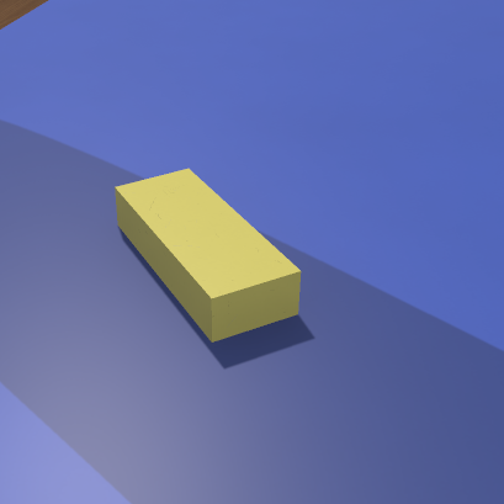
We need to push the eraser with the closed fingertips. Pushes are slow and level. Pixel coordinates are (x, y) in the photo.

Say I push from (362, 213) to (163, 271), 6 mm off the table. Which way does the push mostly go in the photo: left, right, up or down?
left

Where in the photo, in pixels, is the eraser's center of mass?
(198, 245)

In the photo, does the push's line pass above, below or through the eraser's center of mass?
Below it

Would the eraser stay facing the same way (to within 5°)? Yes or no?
No
